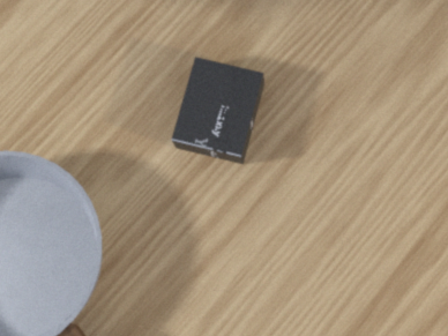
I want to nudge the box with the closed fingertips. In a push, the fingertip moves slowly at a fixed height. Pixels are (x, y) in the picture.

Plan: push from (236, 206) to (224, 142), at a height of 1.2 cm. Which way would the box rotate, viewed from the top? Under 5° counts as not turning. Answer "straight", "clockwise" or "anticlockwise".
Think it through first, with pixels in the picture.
In the picture, it goes mostly up.
The center of mass is at (219, 110).
The push's line passes through the center of mass.
Pushing up, through the center of mass, slides it with almost no turn.
Answer: straight
